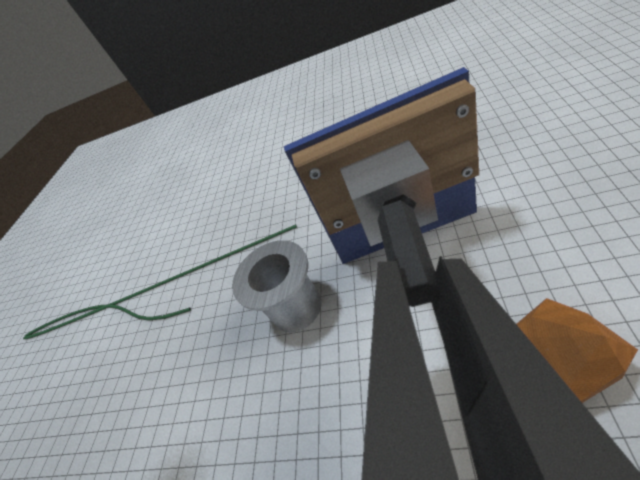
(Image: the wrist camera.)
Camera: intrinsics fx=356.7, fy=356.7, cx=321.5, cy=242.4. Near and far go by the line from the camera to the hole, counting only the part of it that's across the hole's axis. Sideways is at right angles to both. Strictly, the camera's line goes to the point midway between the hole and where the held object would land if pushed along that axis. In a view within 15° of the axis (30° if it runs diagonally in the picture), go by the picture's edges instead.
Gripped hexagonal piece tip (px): [394, 213]
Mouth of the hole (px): [397, 210]
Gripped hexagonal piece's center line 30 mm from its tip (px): [417, 287]
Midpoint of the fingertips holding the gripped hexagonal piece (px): [414, 277]
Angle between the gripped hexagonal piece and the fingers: 5.8°
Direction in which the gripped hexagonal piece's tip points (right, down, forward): [-0.07, -0.74, 0.67]
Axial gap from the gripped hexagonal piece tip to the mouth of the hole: 3.0 mm
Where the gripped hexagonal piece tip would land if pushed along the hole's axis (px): [391, 208]

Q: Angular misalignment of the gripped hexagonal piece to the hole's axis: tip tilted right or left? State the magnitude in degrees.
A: Right, 7.2°

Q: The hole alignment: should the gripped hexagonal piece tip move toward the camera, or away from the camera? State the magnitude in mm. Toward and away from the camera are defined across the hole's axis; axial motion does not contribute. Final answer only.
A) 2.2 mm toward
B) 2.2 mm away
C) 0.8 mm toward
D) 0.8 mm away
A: B

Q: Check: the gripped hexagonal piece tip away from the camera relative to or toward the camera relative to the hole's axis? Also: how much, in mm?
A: Toward, 2.2 mm

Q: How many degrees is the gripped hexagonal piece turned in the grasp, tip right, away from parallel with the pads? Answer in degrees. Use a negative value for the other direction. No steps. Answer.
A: -2.9
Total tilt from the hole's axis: 7.3°
